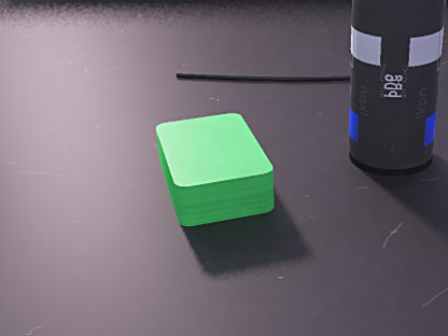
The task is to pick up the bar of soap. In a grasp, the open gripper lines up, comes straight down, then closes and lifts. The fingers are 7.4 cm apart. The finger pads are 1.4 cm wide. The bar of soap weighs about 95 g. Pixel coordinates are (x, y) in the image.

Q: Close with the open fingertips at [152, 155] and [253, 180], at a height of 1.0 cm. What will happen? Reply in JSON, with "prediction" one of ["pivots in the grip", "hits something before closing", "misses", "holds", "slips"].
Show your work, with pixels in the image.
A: Way in: a finger hits the bar of soap at [252, 165].
Answer: {"prediction": "hits something before closing"}
